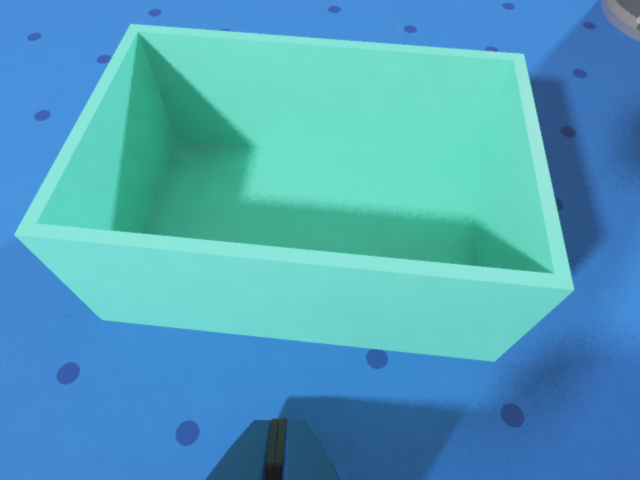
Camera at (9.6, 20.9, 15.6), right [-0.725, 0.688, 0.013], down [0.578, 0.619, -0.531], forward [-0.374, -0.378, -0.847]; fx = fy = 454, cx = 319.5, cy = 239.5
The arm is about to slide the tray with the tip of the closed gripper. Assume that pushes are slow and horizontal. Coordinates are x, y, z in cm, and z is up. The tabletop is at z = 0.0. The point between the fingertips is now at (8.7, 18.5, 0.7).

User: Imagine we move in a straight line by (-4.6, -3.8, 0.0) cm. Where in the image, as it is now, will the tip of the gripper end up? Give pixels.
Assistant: (307, 262)

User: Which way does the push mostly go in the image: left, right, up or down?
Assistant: up

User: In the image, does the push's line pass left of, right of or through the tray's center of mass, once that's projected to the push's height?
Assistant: Through it

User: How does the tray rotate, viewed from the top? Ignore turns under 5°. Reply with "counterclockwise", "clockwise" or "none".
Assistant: none
